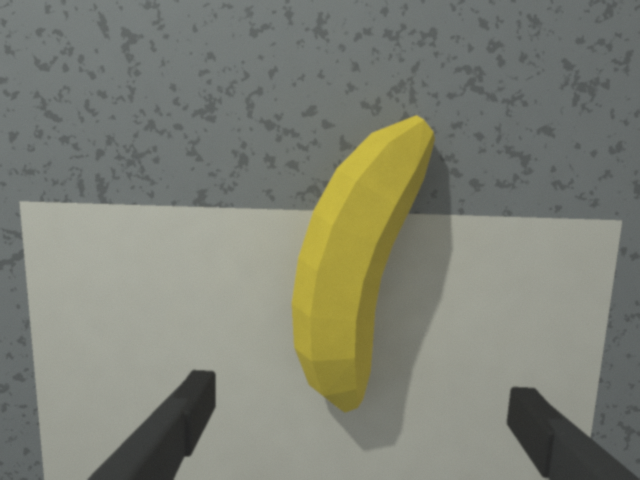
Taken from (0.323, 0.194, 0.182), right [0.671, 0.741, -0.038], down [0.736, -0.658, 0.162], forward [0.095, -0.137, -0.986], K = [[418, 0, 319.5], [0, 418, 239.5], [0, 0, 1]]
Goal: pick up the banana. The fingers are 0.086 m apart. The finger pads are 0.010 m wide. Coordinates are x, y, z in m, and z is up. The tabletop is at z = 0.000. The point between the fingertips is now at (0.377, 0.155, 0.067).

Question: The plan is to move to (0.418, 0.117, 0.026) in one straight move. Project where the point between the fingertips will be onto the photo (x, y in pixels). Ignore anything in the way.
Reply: (350, 469)

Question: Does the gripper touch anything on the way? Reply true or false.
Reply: false
